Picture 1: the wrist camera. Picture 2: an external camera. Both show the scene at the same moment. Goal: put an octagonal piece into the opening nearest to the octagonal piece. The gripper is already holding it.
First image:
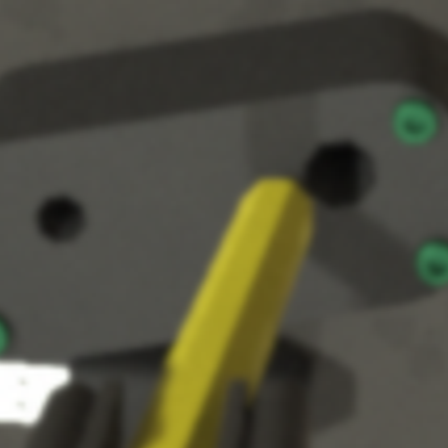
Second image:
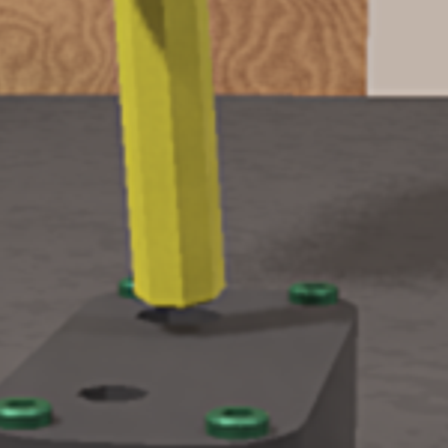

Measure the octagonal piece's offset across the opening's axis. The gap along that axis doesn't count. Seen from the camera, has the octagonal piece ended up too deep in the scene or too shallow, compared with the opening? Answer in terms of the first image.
Too deep
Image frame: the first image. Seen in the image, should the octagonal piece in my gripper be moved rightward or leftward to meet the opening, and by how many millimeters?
Rightward, 8 mm
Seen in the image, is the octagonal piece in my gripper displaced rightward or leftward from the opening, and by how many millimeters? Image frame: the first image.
Leftward, 8 mm
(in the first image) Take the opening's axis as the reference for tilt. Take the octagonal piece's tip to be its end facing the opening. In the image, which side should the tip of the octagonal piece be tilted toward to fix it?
Left
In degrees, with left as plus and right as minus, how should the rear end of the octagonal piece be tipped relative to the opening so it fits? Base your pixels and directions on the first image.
-10°
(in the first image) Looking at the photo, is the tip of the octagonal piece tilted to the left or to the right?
To the right.
